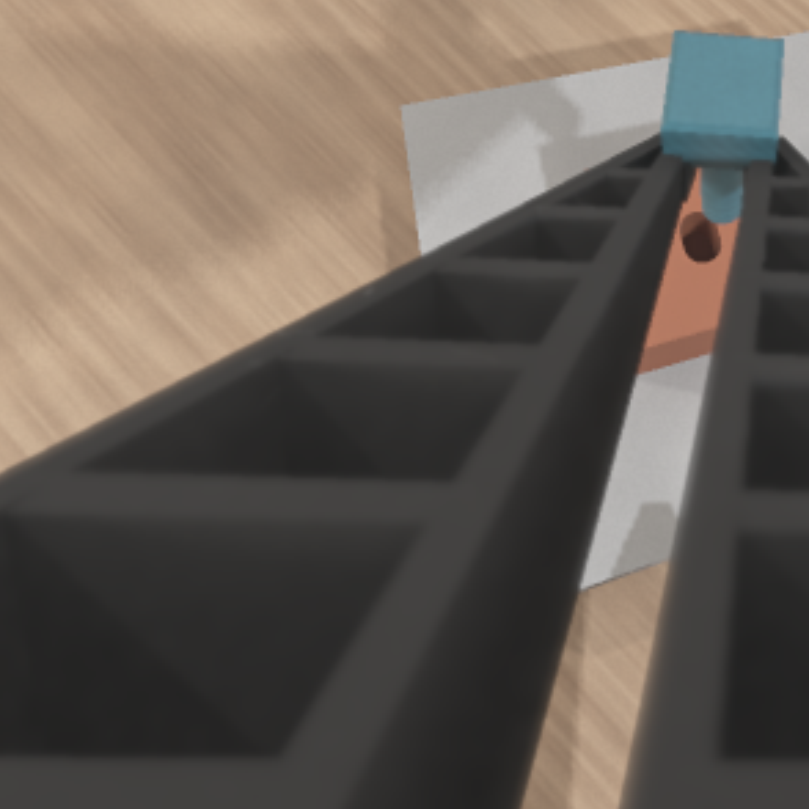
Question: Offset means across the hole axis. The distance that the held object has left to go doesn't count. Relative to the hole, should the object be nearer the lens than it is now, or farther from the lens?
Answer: Farther
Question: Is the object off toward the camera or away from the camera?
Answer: toward the camera
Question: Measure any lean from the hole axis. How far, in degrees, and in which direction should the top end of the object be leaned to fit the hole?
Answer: 4° to the right
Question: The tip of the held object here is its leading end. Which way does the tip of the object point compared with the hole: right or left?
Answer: Right
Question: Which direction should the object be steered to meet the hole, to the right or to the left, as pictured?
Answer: It should be steered to the left.
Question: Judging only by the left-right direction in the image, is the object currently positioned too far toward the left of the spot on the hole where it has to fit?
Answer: No
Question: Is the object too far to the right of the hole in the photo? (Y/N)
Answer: Y
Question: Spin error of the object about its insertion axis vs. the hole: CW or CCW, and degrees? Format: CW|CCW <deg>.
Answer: CW 20
